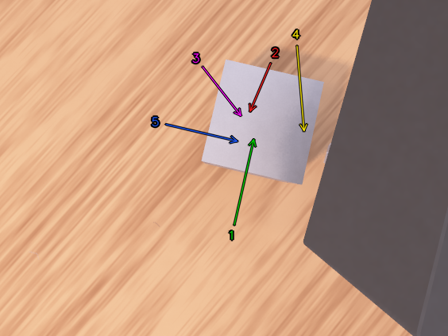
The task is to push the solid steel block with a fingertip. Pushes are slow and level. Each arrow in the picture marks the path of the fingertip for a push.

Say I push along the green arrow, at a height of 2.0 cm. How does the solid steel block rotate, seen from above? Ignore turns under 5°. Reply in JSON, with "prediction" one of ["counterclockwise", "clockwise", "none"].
{"prediction": "none"}
